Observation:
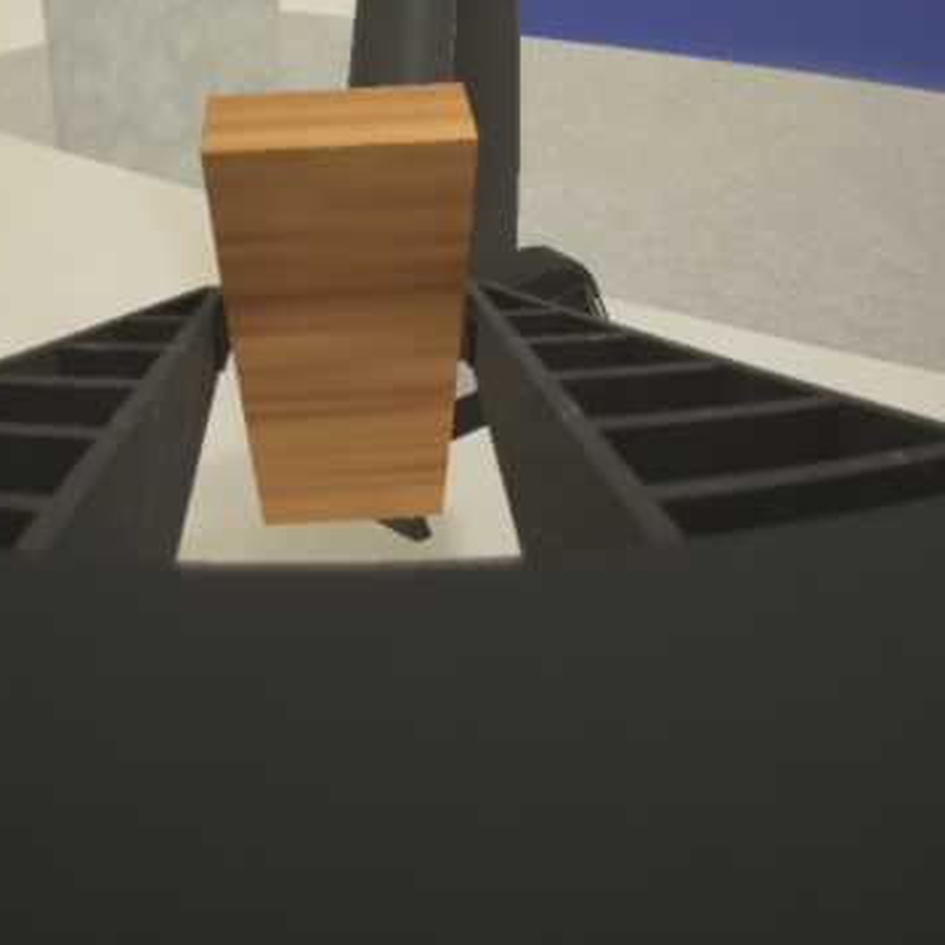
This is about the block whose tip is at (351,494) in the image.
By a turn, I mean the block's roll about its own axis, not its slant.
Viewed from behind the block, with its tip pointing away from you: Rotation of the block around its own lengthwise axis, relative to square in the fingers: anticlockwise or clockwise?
Anticlockwise
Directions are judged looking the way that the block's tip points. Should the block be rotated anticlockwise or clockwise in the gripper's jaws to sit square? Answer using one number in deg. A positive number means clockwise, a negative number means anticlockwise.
2
